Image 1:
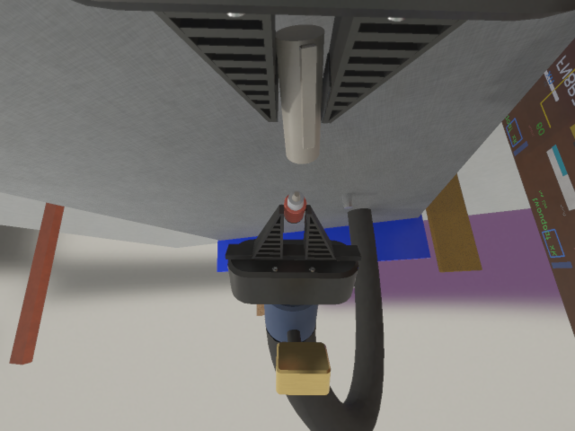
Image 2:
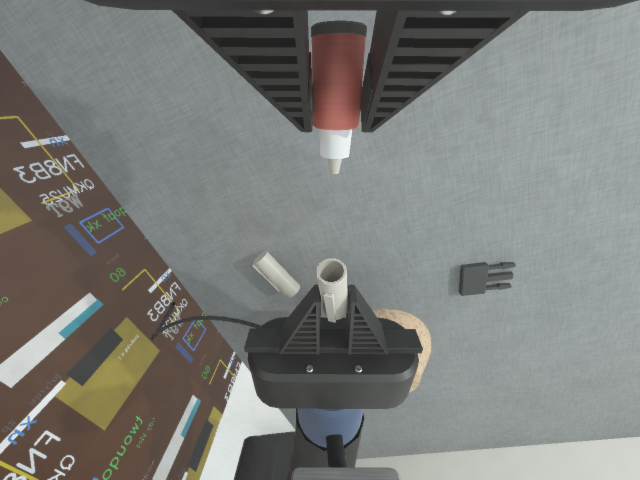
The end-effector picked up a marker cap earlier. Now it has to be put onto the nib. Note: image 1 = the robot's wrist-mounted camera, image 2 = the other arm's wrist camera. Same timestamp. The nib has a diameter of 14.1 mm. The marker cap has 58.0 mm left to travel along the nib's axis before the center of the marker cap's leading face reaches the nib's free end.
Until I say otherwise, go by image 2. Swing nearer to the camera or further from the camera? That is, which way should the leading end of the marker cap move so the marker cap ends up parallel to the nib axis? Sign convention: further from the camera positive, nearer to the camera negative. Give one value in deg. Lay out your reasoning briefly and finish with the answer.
Leading end at [331, 270]
50 mm back along its center line: [335, 306]
If it were straight, that would be at [329, 328]
The difference has a component of 19.0 px further from the camera
At about 1.1 px/mm, that's 19.0 / 1.1 = 17.3 mm
Its back end leans asin(17.3 / 50) = 20° that way, so its leading end points nearer to the camera
Answer: 20
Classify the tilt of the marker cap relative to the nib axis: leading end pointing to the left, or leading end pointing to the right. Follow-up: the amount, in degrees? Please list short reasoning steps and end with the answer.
Leading end at [331, 270]
50 mm back along its center line: [335, 306]
If it were straight, that would be at [329, 328]
The difference has a component of 5.4 px to the right
At about 1.41 px/mm, that's 5.4 / 1.41 = 3.8 mm
Its back end leans asin(3.8 / 50) = 4° that way, so its leading end points to the left
Answer: left, 4 deg
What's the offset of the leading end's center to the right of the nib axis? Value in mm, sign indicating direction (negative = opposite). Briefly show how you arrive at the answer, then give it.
Leading end at [331, 270], nib at [334, 172]
Gap along the axis ≈ 58.0 mm
Pushed straight on, it lands at [334, 172]
Its miss has a component of 0.2 px to the right
Scale that way ≈ 2.16 px/mm
Offset = 0.2 / 2.16 = 0.1 mm
Answer: 0.1
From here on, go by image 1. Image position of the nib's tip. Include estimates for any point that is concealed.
[296, 194]
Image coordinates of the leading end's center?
[302, 153]
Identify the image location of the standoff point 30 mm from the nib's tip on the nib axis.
[299, 176]
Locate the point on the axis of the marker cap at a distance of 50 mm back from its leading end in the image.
[299, 43]
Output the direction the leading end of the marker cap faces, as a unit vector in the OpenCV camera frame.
[0.07, 0.60, 0.79]
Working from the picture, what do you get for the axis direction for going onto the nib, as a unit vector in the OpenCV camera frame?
[-0.02, 0.29, 0.96]
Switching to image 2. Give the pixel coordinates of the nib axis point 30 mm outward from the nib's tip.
[332, 228]
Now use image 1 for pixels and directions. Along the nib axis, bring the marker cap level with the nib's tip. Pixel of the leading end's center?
[296, 194]
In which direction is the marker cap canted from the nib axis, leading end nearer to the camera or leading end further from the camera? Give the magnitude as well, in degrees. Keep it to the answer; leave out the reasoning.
nearer, 19 deg
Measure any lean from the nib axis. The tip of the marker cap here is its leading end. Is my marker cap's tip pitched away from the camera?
No.
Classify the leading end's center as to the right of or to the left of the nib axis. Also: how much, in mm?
left, 0.1 mm
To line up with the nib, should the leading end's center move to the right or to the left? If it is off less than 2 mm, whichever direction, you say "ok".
ok
